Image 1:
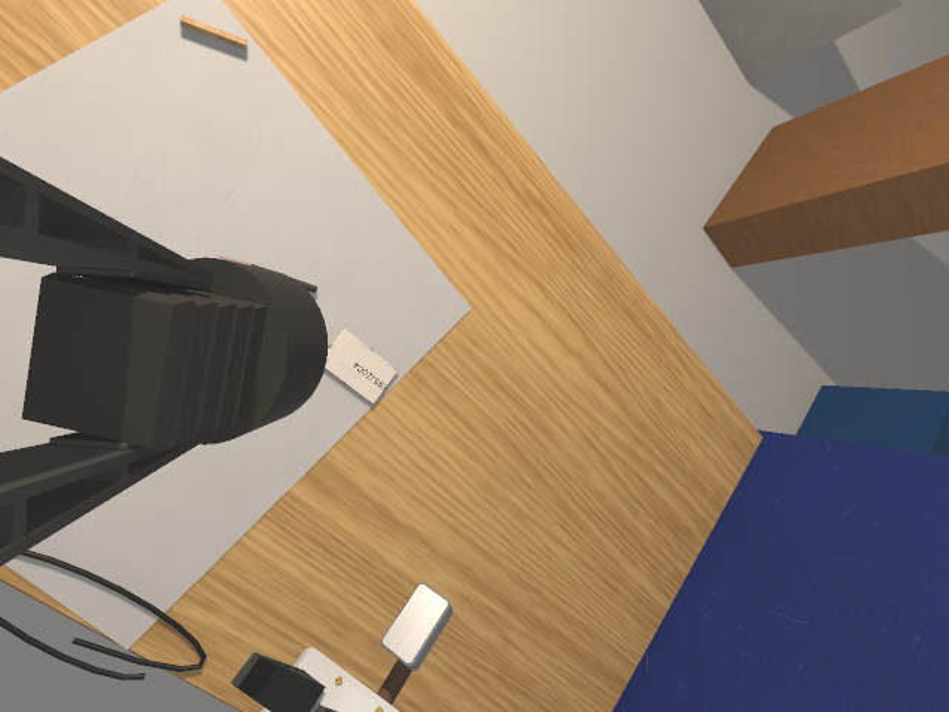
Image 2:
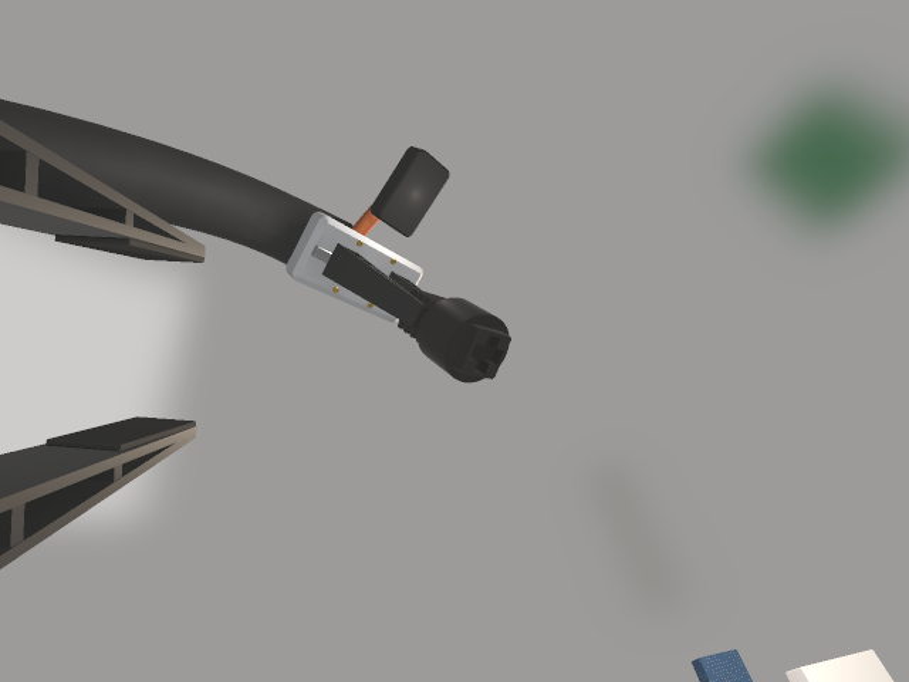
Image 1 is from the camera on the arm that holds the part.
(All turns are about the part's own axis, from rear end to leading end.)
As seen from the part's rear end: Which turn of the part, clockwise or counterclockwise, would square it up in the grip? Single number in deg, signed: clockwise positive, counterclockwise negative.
-8
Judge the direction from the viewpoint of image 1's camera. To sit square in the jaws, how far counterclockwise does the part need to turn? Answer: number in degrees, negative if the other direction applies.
8
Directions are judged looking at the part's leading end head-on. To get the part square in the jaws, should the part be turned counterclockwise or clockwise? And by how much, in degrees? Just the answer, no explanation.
Clockwise, 8°
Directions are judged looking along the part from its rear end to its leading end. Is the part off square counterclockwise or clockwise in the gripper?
Clockwise
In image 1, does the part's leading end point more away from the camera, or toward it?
Away
